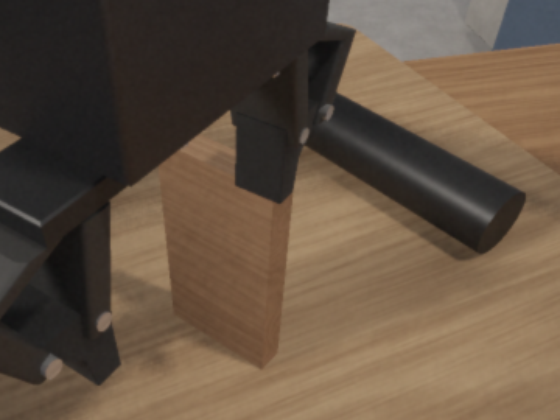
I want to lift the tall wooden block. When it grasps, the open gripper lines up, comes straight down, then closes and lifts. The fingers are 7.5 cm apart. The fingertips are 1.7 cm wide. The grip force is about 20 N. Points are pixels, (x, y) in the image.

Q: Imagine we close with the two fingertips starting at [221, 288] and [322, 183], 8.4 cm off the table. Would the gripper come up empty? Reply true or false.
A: false
